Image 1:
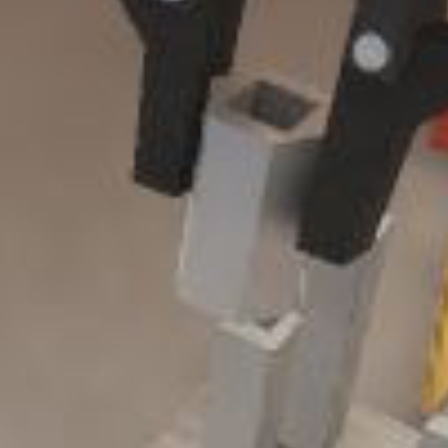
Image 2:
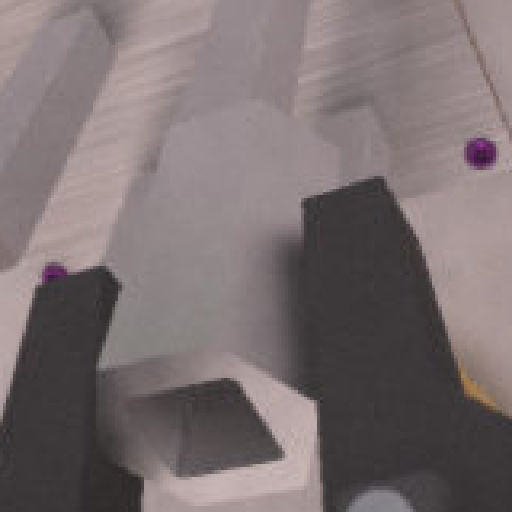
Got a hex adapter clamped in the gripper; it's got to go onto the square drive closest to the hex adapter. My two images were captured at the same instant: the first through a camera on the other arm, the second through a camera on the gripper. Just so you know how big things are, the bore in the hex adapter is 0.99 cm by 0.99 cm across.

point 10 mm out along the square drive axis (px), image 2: (205, 235)
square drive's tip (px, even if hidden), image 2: (220, 175)
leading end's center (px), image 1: (234, 285)
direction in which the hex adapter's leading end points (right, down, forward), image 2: [0.12, -0.55, 0.83]
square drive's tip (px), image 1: (262, 312)
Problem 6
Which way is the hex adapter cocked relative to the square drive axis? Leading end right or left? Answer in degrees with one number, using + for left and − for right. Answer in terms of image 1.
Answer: 2
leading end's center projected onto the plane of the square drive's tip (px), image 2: (255, 154)
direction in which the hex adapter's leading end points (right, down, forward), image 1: [-0.12, 0.78, 0.61]
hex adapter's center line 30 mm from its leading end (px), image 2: (206, 417)
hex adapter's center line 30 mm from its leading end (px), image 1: (270, 112)
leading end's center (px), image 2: (251, 174)
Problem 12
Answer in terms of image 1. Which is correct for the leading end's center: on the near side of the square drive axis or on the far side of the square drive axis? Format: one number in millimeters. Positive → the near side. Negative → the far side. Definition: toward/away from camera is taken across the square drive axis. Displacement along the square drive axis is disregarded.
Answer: -1
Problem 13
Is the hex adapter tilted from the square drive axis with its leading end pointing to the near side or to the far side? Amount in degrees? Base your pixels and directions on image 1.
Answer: near side, 3 degrees
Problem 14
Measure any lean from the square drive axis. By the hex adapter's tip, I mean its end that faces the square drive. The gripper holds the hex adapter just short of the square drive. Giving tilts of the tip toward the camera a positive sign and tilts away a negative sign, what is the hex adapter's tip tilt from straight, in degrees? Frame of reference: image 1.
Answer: +3°
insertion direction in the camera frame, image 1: [-0.07, 0.76, 0.65]
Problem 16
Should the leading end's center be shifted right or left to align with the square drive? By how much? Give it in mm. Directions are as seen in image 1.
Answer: right, 5 mm
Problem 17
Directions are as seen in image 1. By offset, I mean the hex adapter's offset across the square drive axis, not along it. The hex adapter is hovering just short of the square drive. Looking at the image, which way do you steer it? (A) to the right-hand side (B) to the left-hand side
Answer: A
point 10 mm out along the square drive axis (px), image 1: (271, 260)
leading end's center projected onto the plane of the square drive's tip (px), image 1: (231, 303)
